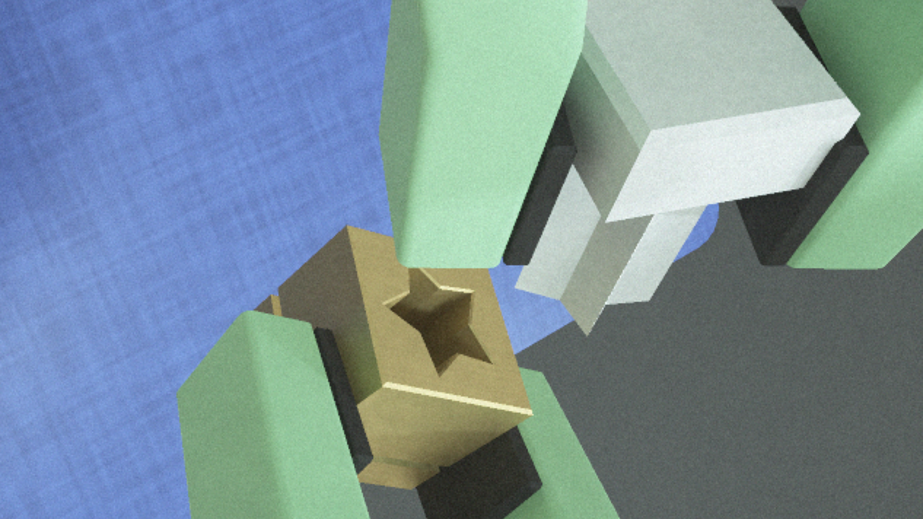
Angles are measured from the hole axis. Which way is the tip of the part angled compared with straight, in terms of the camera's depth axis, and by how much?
Away from the camera, 24.5°
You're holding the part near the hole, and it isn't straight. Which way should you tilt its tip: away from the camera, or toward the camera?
toward
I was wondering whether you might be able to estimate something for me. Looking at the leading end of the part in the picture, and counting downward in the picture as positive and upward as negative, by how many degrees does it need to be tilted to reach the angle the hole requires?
-16.4°
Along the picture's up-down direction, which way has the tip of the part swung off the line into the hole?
Downward
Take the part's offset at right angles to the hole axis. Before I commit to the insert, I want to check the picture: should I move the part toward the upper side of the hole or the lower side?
Move it toward the upper side in the picture.
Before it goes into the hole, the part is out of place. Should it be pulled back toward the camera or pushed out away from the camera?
Pulled back
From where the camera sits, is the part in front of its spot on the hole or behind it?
behind
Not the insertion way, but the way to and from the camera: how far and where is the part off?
3.3 mm too far from the camera
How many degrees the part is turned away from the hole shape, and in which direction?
6.3° counterclockwise
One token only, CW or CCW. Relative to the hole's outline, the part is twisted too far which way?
CCW
